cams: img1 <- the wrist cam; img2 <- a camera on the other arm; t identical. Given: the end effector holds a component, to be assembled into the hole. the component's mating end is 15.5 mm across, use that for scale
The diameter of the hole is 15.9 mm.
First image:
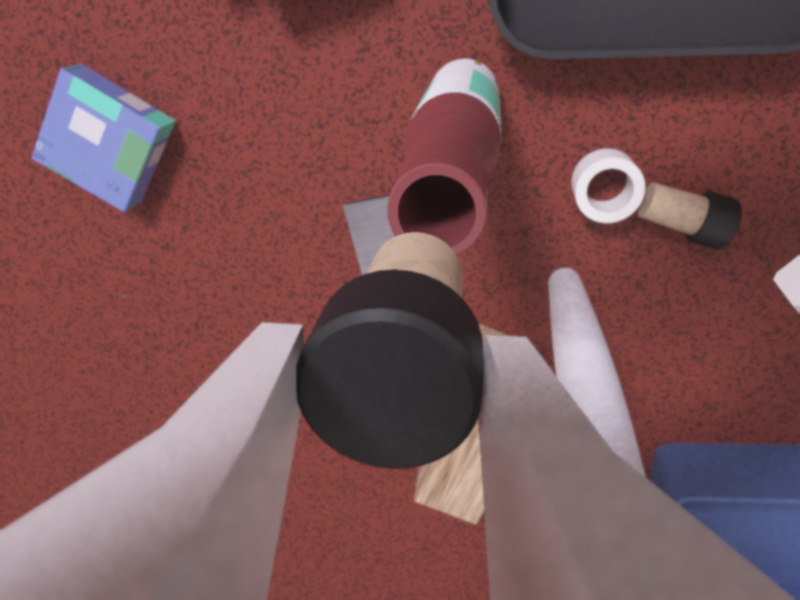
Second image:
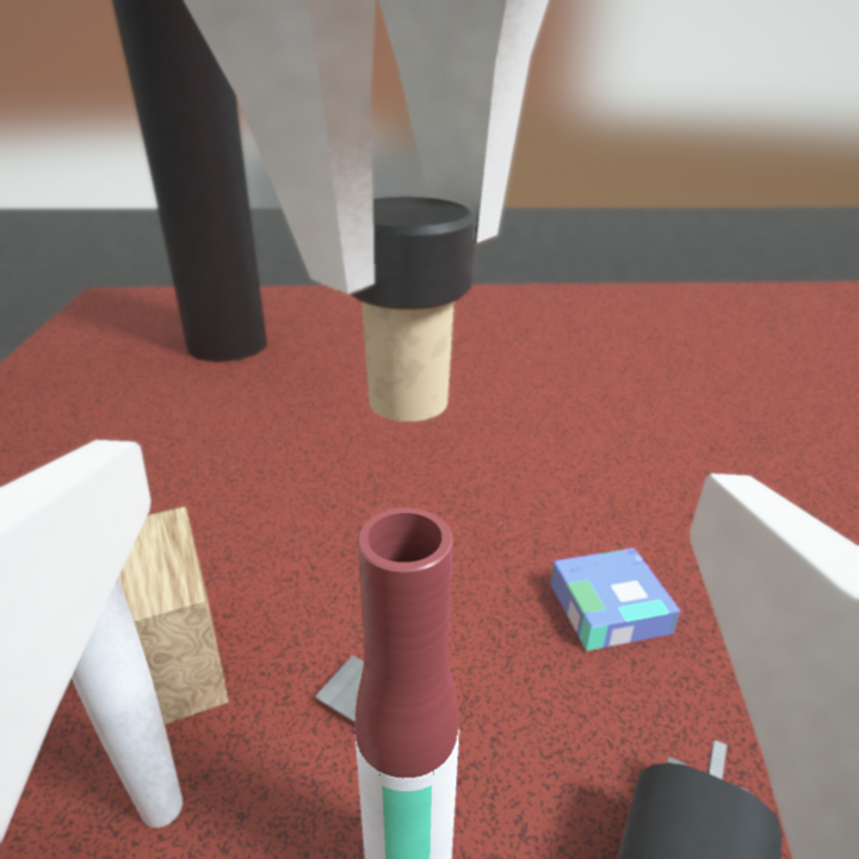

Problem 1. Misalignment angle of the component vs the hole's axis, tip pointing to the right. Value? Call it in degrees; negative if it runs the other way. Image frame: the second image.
0
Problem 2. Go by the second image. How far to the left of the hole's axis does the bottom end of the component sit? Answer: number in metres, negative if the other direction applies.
-0.0009
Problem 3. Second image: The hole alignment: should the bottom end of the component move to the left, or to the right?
Left
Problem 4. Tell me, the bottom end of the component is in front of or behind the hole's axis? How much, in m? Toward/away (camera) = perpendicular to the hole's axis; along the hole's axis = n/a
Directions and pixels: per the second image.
Behind, 0.0001 m
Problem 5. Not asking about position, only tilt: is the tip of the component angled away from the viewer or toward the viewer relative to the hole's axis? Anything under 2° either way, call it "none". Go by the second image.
none
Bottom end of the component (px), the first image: [416, 275]
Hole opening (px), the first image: [436, 213]
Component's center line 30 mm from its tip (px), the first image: [391, 376]
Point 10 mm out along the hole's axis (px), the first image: [432, 229]
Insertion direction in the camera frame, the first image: [0.12, -0.43, 0.89]
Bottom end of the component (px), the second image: [408, 401]
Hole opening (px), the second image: [405, 536]
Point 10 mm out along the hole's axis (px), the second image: [404, 499]
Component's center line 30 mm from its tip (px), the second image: [407, 239]
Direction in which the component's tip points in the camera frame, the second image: [-0.01, 0.85, 0.53]
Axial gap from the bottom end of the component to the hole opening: 0.0329 m
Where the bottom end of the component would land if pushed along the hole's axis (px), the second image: [409, 536]
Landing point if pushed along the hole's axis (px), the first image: [432, 210]
